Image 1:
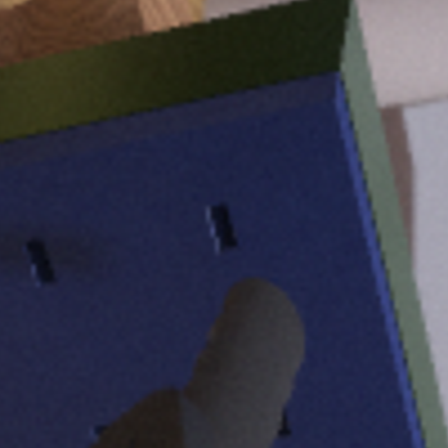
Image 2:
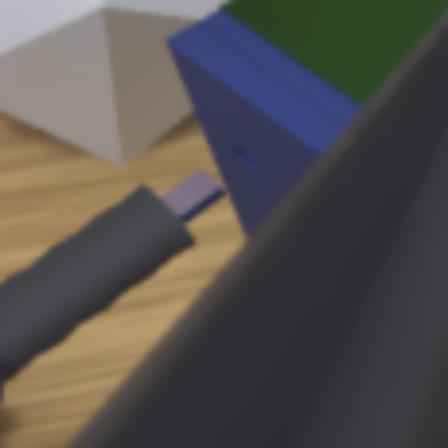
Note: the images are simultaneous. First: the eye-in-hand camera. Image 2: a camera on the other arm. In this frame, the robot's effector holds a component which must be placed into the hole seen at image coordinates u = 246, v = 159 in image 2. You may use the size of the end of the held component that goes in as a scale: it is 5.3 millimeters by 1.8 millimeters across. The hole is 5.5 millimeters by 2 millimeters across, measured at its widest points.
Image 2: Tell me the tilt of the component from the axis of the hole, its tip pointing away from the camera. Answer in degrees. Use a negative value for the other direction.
-5
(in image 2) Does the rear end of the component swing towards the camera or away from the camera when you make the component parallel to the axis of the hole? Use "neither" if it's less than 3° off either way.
Towards
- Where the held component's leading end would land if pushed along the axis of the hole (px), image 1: (281, 267)
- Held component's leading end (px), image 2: (214, 181)
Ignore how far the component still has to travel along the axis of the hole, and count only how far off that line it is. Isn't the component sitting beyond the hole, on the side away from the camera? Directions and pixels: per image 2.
No
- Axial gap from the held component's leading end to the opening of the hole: 8 mm
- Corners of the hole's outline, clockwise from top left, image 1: (207, 208), (224, 204), (236, 248), (219, 251)
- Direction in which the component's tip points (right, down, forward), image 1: [0.22, -0.54, 0.81]
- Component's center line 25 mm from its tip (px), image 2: (49, 299)
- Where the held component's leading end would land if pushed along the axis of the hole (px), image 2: (261, 151)
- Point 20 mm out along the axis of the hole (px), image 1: (199, 313)
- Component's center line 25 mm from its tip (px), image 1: (227, 420)
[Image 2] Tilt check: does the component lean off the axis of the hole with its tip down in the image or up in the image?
Up
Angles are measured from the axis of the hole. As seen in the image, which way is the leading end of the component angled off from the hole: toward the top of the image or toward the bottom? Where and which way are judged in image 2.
top
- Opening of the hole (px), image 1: (222, 228)
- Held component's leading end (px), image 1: (275, 299)
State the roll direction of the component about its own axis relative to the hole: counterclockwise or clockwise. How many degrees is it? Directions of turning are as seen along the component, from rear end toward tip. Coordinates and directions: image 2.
Counterclockwise, 1°
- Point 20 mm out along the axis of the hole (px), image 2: (120, 240)
